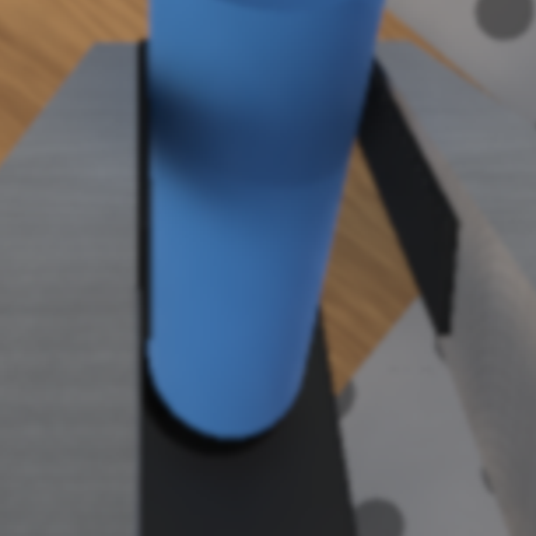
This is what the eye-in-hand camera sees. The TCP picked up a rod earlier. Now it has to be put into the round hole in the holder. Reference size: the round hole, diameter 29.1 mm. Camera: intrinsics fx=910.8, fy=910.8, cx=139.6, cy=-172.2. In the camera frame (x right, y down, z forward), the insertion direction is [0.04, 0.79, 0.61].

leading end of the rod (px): (225, 349)
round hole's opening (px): (213, 363)
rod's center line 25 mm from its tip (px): (233, 280)
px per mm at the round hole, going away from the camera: 5.6
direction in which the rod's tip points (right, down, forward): [0.01, 0.80, 0.60]
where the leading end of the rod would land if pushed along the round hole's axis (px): (224, 374)
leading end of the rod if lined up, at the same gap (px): (214, 338)
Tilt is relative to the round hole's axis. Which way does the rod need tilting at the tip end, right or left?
Right
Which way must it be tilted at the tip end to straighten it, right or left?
right
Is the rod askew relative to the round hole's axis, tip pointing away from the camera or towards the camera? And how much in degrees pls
1 degree towards
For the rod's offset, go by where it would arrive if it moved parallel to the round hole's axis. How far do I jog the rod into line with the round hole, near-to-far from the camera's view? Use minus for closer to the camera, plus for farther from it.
+1.7 mm
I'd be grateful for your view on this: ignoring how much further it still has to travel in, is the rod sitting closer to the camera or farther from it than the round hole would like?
closer
